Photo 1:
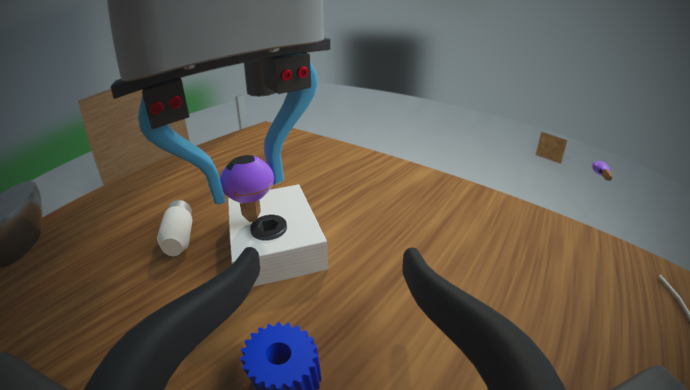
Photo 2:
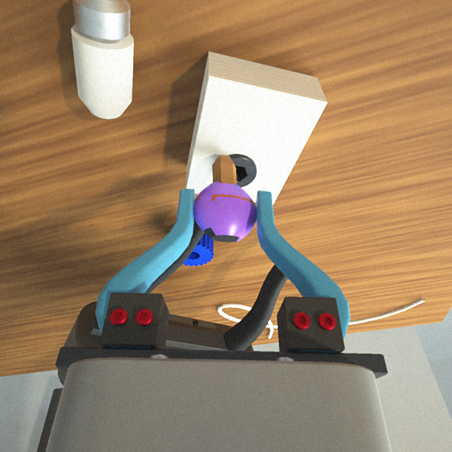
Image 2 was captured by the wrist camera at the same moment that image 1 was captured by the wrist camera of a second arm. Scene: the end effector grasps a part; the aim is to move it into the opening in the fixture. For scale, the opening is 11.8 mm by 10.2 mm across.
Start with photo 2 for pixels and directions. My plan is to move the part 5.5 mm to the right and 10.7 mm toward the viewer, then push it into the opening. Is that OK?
No. That move goes the wrong way. Tilt the part's back end 12.2° toward the viewer, pivoting on its tip. Move the part 5.5 mm to the right and 10.7 mm away from the viewer. Then guide it straight in.
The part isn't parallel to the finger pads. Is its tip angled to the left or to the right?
Left
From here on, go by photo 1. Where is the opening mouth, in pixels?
(268, 224)
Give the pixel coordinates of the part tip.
(252, 218)
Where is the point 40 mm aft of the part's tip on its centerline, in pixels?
(244, 161)
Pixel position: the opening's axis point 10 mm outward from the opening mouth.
(265, 210)
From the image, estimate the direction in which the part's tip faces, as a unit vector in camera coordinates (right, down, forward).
[-0.10, 0.74, 0.66]
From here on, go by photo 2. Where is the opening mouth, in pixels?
(236, 174)
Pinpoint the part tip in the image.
(223, 159)
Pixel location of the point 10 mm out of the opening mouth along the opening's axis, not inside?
(237, 188)
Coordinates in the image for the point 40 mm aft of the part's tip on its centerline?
(226, 236)
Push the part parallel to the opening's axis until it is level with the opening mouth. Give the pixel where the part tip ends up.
(223, 158)
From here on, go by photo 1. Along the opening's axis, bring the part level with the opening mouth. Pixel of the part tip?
(252, 219)
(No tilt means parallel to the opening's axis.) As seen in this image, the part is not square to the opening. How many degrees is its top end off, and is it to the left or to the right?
2.8 degrees, to the right
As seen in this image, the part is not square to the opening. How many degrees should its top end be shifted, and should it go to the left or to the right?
2.8 degrees, to the left
